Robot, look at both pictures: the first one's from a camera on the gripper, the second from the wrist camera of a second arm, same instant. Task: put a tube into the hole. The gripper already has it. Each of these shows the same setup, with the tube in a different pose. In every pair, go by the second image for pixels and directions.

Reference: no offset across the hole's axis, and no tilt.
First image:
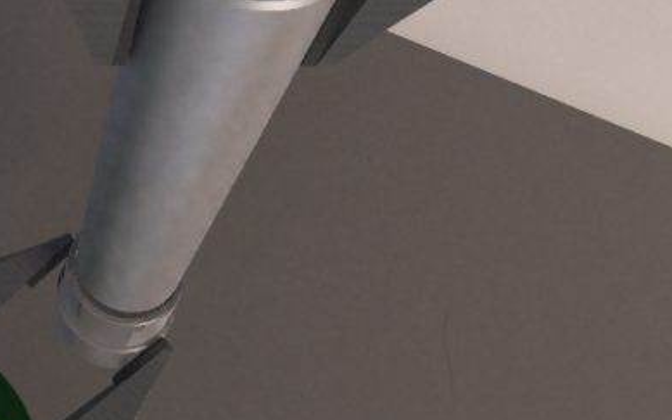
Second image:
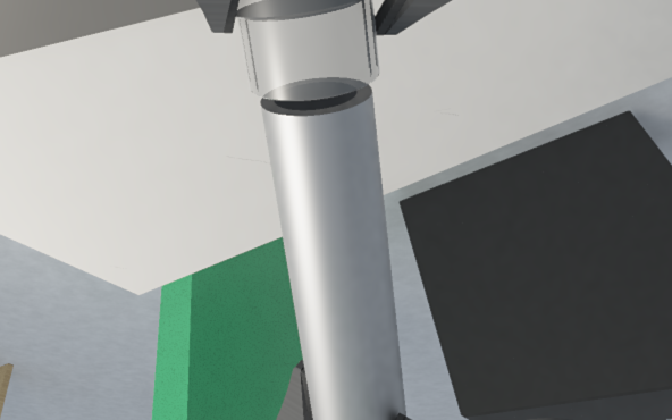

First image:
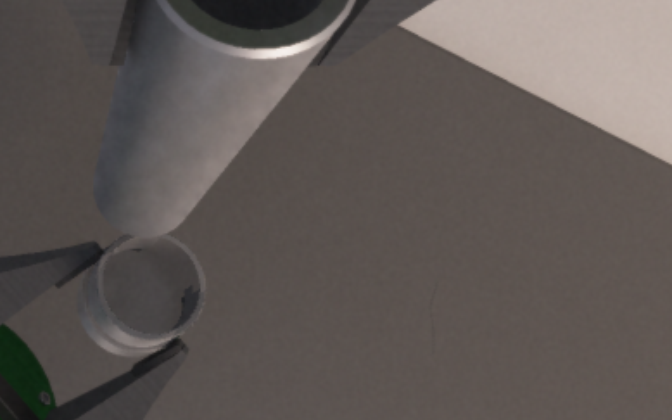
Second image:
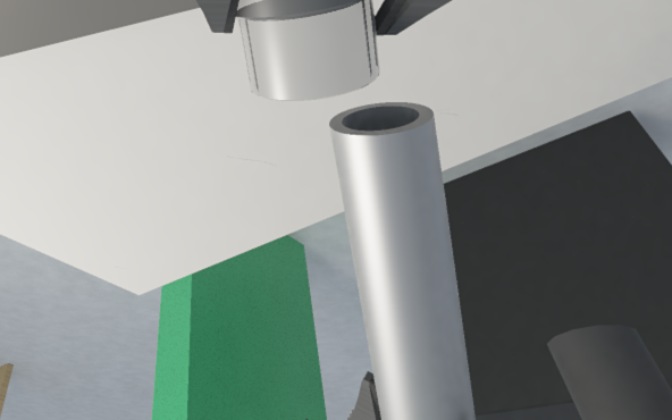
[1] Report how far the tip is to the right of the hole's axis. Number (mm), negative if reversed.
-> 15.3

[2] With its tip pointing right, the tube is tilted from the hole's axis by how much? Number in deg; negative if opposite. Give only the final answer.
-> -3

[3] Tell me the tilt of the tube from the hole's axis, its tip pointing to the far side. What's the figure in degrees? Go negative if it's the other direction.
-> 4

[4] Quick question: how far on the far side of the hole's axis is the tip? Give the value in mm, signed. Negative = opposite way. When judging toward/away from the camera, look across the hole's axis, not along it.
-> 17.0

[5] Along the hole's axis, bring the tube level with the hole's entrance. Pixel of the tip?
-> (372, 52)

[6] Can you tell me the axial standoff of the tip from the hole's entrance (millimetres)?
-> 18.9 mm

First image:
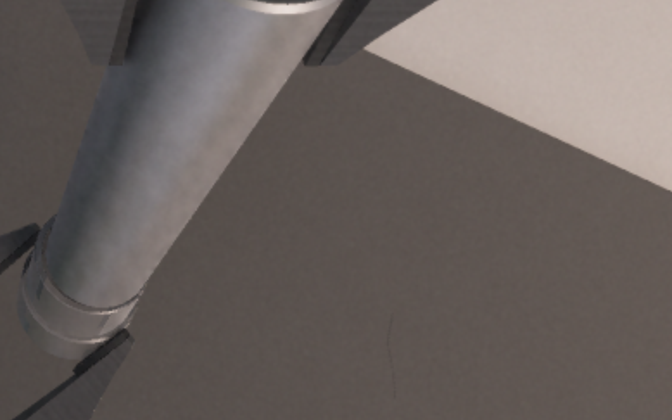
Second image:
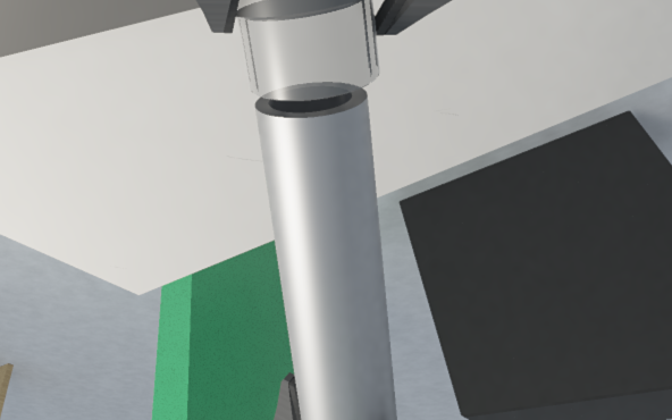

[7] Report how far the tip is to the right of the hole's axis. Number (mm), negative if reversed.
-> -1.3

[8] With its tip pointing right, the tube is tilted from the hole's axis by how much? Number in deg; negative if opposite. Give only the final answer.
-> 1

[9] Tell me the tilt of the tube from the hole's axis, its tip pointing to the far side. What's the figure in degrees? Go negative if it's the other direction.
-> 2

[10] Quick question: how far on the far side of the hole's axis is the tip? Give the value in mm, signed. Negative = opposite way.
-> -1.4

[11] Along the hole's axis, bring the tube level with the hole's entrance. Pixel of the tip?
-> (306, 81)

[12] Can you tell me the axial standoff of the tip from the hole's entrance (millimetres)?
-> 4.6 mm

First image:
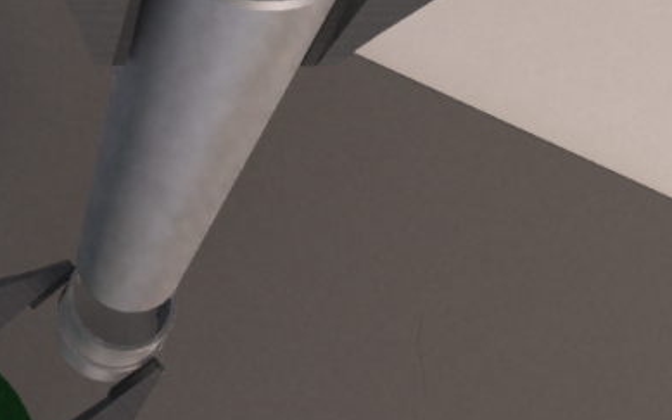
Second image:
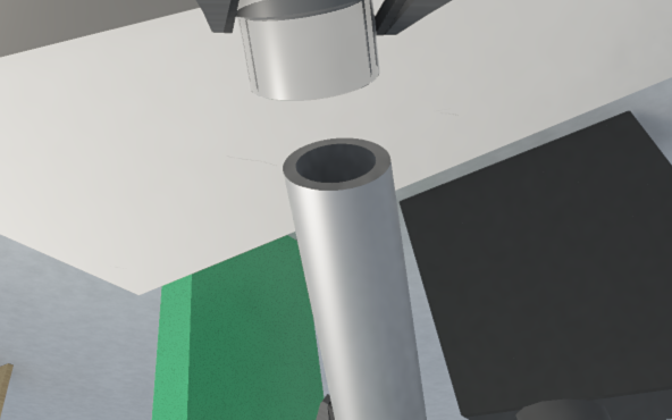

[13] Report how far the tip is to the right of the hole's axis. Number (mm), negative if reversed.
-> 2.7

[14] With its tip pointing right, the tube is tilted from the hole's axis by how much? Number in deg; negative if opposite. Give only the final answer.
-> -2

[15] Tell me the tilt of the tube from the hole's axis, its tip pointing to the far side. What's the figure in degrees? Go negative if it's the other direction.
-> -2

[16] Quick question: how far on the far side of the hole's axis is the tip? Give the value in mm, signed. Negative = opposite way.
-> 1.2

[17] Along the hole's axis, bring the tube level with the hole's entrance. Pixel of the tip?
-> (323, 75)

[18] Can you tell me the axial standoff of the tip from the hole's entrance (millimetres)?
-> 23.8 mm

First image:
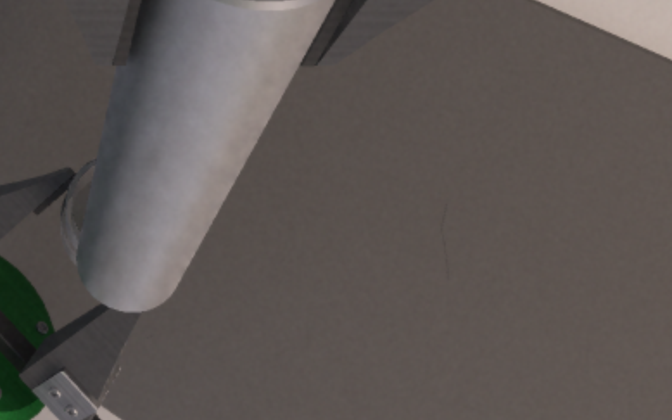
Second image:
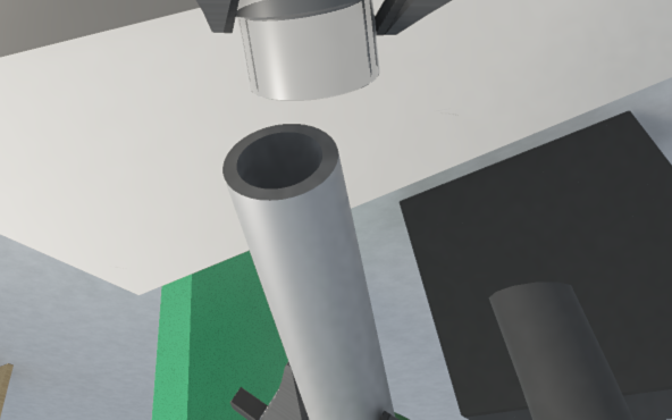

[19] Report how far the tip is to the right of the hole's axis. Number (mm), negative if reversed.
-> -10.6

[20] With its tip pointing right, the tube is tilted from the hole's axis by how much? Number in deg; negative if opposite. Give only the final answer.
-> -5

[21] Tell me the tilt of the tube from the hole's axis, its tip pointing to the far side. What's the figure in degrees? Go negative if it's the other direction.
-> -13

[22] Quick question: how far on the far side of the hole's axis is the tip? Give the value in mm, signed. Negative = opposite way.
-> -14.0

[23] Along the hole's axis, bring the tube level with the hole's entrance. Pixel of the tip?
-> (269, 103)

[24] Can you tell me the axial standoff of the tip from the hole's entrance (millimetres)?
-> 13.7 mm
